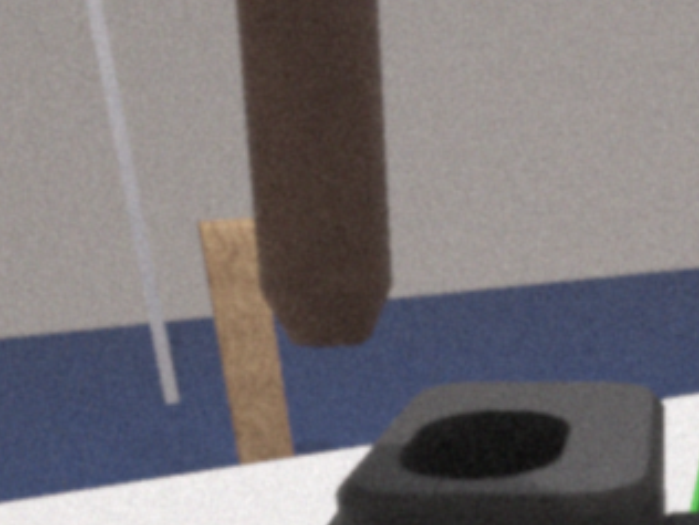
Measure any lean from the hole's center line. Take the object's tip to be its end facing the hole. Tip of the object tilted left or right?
Left

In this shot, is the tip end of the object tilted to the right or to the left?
It's tilted to the left.

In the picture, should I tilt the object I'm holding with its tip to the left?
No

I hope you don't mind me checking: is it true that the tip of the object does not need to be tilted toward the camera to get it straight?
Yes

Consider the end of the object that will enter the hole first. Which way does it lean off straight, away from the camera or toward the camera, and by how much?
Toward the camera, 5°

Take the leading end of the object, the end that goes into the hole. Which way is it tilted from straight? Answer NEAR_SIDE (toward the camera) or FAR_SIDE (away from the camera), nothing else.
NEAR_SIDE

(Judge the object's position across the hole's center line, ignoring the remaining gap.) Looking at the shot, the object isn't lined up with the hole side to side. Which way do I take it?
Right

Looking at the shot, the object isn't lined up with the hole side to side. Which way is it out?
Left
